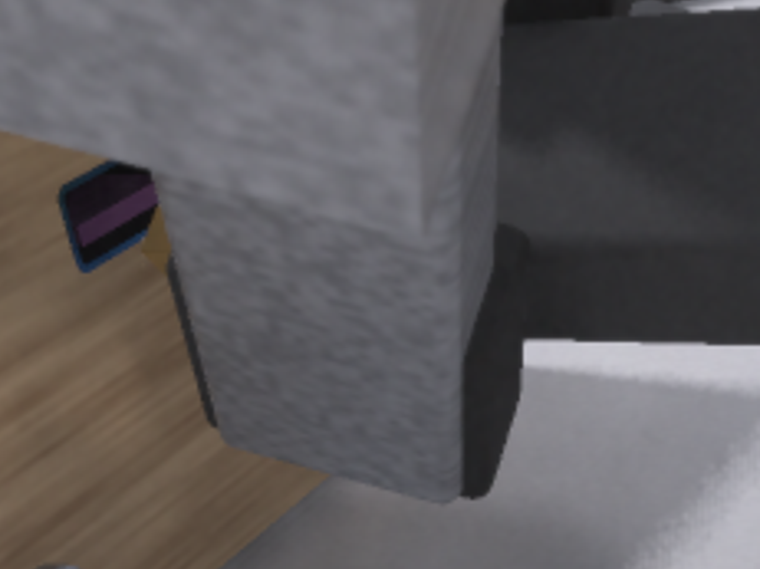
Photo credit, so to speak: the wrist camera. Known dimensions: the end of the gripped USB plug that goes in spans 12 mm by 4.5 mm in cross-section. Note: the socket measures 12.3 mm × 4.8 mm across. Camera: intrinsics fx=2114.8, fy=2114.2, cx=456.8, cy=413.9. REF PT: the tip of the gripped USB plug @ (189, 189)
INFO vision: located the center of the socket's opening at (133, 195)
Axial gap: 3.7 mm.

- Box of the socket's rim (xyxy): [61, 127, 199, 267]
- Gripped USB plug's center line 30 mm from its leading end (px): (612, 180)
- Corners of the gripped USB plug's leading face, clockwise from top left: (201, 89), (239, 130), (177, 289), (136, 251)
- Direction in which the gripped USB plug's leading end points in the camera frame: [-0.85, -0.04, 0.53]
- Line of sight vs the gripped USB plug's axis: 51 degrees
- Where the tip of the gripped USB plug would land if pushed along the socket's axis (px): (144, 190)
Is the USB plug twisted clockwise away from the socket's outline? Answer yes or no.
No
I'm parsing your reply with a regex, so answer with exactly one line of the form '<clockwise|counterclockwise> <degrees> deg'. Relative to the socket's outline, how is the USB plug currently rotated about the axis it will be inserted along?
counterclockwise 36 deg
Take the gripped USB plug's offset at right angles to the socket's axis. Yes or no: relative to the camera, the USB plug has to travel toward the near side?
Yes
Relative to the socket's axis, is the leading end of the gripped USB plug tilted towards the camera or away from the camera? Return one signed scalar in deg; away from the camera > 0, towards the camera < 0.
0
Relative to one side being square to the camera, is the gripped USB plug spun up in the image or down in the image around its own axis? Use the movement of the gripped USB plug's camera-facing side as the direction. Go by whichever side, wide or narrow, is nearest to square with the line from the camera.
Up
